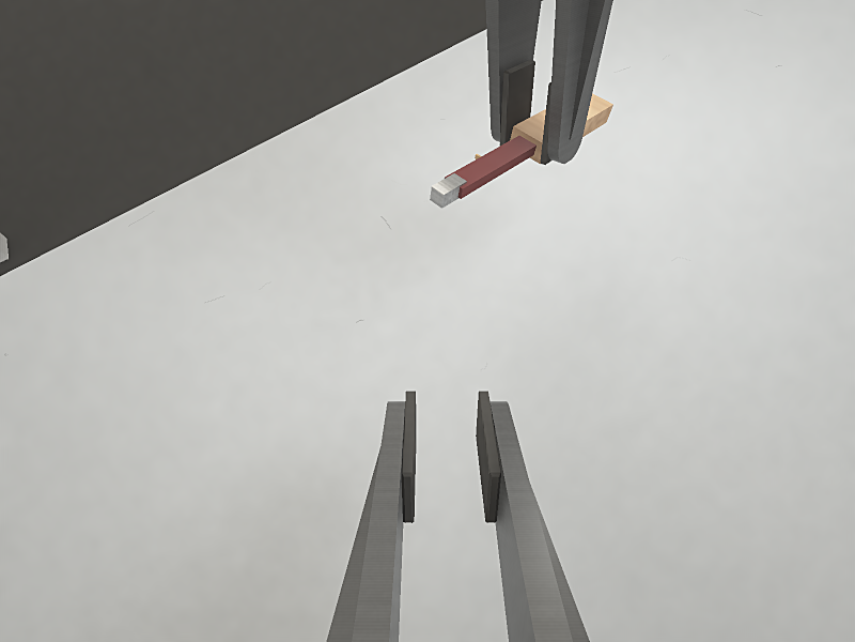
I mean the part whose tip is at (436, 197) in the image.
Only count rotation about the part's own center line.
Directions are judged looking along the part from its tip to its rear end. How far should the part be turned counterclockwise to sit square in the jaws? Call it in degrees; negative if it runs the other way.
11
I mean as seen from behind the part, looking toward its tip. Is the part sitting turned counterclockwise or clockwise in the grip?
counterclockwise
